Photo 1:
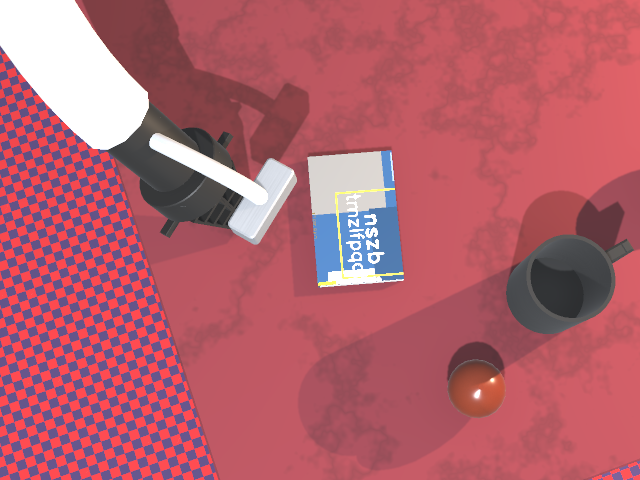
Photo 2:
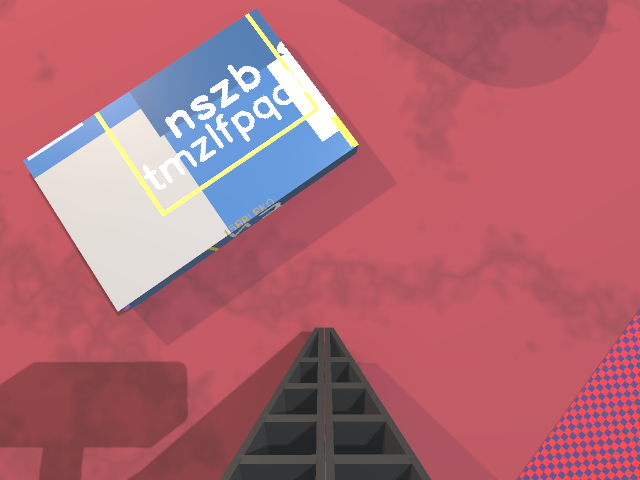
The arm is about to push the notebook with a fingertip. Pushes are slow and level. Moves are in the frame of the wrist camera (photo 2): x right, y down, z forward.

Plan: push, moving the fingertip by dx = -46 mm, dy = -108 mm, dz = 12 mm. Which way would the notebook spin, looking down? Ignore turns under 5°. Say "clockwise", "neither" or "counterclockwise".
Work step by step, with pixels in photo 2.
The push goes from [324, 342] to [226, 102].
In photo 2, it goes mostly up.
The center of mass is at [195, 156].
The push's line passes right of the center of mass.
Pushing up, right of the center of mass, turns it counterclockwise.
Answer: counterclockwise
